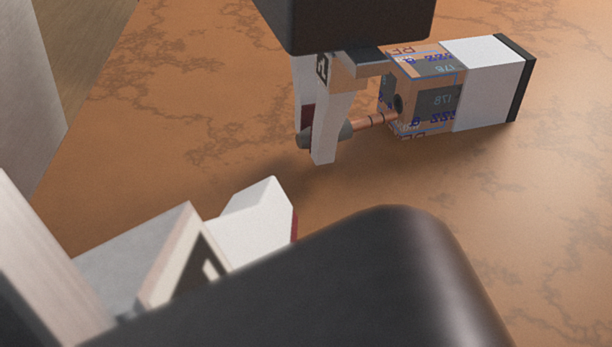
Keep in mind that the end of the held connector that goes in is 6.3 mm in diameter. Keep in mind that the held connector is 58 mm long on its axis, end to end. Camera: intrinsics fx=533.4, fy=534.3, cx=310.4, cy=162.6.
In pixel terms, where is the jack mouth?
x=398, y=103
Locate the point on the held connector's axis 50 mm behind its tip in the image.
x=312, y=137
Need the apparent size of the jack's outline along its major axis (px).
13 px
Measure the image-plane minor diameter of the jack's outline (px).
6 px
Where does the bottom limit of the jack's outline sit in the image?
x=399, y=110
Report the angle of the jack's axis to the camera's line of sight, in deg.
63 deg
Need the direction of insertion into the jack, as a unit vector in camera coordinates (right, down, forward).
[0.94, -0.18, 0.29]
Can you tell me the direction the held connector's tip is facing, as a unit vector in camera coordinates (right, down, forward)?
[0.88, -0.27, 0.38]
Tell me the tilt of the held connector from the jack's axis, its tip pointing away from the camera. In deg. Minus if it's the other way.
6
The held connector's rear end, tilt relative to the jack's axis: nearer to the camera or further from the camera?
Nearer
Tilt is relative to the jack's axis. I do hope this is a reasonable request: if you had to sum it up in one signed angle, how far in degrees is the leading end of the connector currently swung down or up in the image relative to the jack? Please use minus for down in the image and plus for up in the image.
+5°
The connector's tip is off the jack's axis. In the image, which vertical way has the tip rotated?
Up
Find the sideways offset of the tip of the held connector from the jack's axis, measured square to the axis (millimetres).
5.1 mm
